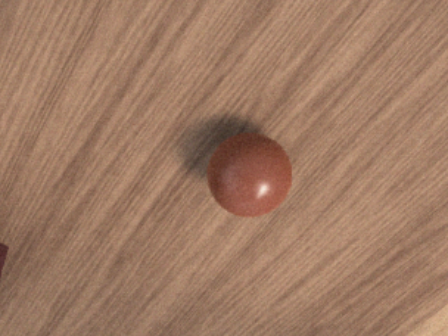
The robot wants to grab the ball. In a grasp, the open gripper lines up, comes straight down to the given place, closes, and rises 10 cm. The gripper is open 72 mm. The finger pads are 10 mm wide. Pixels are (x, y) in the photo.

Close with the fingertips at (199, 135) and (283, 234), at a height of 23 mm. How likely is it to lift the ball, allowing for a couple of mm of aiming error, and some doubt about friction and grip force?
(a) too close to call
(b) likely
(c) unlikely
b
